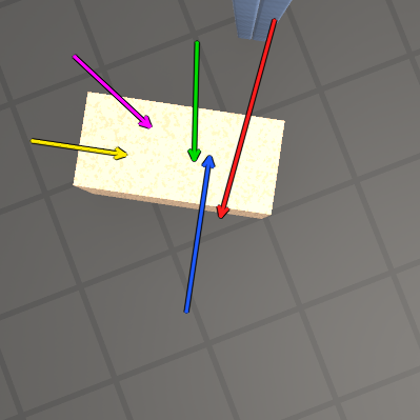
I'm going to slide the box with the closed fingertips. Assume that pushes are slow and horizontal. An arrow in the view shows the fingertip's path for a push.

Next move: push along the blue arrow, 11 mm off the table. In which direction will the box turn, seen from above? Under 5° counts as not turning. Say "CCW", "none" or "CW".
CCW
